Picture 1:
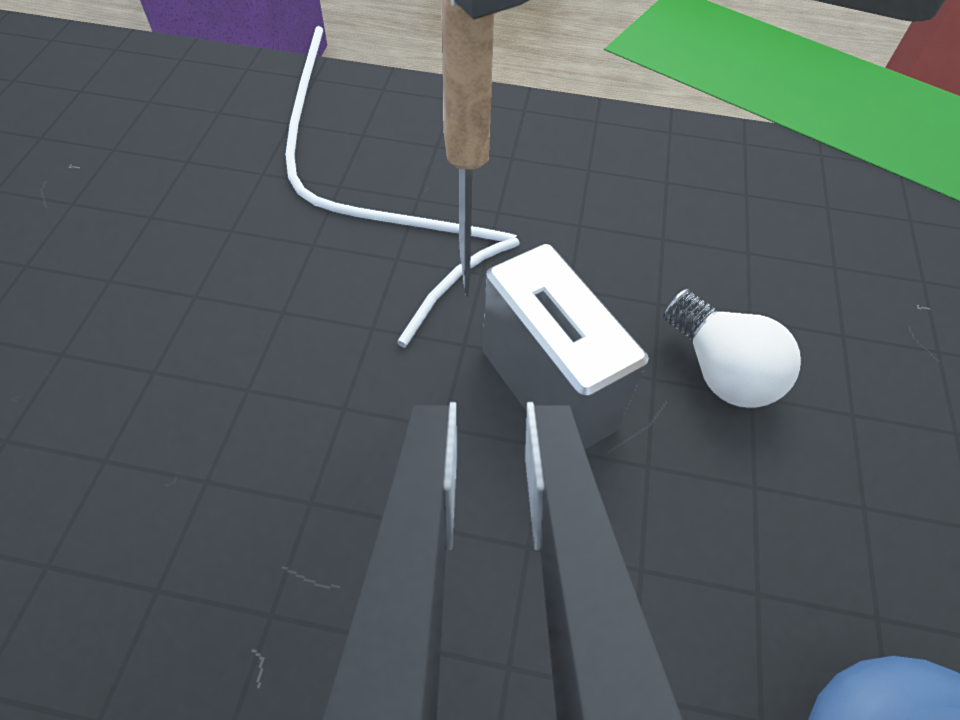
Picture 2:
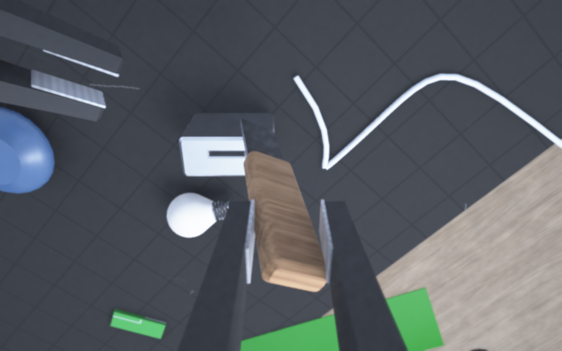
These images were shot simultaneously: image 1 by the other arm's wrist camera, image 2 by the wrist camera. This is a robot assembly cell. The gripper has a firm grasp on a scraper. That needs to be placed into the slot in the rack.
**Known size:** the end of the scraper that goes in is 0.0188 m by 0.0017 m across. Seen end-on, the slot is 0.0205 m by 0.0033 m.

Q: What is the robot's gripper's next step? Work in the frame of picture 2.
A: Tilt the scraper's back end 11° to the left and 3° toward the viewer, pivoting on its tip. Twist it 26° anticlockwise, as seen from its back end. Shift the scraper 12.2 mm to the left and 25.9 mm away from the viewer. Then guide it straight in.
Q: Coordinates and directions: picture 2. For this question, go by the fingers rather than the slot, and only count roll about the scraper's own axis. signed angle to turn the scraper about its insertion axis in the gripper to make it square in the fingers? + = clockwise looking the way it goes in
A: -26°
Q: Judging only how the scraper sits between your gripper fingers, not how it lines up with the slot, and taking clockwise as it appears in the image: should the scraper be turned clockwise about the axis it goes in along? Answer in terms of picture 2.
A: No
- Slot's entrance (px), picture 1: (558, 313)
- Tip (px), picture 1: (464, 276)
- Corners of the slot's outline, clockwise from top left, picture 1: (534, 292), (543, 288), (583, 335), (573, 340)
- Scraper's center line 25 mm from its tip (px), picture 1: (464, 200)
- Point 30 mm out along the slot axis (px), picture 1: (572, 244)
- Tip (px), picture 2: (256, 125)
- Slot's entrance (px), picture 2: (226, 154)
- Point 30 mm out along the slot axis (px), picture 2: (219, 178)
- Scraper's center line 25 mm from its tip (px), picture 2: (262, 148)
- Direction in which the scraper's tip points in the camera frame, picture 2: [-0.17, -0.54, 0.83]
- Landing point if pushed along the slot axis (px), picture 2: (257, 118)
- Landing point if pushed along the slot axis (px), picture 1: (463, 300)
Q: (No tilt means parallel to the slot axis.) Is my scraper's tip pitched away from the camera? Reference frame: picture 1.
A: No.
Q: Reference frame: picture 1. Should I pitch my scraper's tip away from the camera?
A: Yes.
